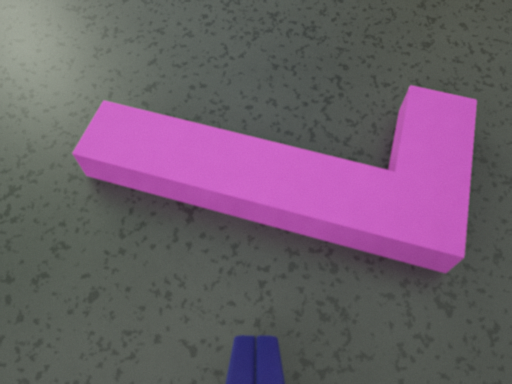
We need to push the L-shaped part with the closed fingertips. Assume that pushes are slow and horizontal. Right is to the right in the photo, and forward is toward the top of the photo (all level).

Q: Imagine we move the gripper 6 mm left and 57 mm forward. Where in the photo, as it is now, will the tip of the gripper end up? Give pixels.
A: (236, 161)

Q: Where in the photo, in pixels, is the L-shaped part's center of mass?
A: (305, 173)

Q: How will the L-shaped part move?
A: It slides, and turns clockwise by about 20° (seen from above).
